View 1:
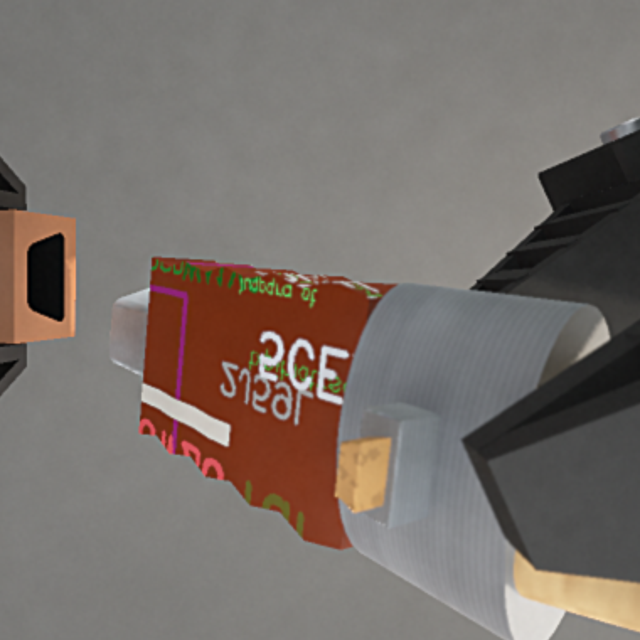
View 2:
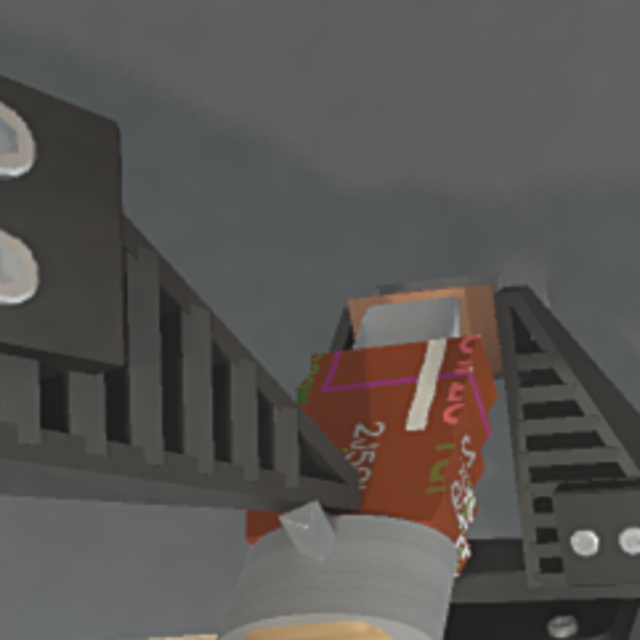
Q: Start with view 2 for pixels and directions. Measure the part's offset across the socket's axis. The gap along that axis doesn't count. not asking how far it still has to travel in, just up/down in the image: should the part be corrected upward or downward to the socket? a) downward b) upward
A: a
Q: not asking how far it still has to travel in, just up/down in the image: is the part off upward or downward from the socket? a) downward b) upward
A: b
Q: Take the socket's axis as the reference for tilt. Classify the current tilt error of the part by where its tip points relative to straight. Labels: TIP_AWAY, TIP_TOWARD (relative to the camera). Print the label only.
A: TIP_AWAY
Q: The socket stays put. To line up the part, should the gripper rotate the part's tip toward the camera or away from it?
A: Rotate the tip 3° toward the camera.
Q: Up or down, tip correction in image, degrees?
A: Down 29°
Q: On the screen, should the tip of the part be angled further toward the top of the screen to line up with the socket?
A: No
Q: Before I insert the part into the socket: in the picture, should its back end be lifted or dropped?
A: Lifted
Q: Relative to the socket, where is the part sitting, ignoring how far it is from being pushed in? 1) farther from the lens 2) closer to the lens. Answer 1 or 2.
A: 2
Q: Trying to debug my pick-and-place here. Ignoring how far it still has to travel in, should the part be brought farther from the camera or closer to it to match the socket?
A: Farther
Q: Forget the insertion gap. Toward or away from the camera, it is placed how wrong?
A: Too much toward the camera
